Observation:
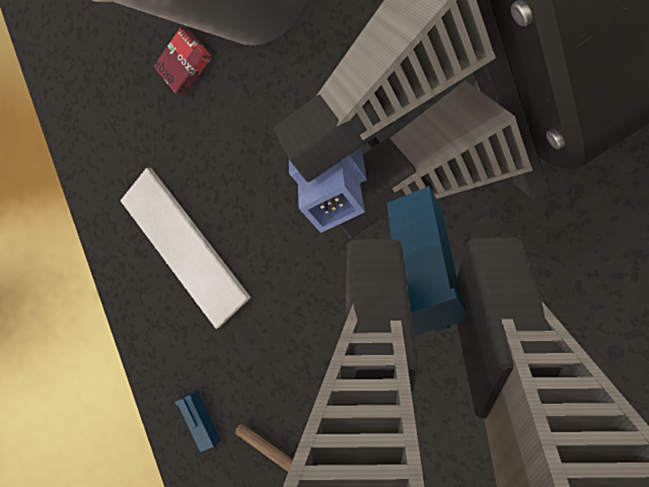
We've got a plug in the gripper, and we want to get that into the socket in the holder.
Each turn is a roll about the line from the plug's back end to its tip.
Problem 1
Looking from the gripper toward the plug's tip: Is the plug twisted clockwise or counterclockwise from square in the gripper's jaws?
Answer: Counterclockwise
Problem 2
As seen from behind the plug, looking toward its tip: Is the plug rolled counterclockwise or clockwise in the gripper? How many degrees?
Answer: Counterclockwise, 30°
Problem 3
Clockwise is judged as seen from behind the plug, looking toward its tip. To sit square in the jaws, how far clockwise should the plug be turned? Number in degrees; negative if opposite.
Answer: 30
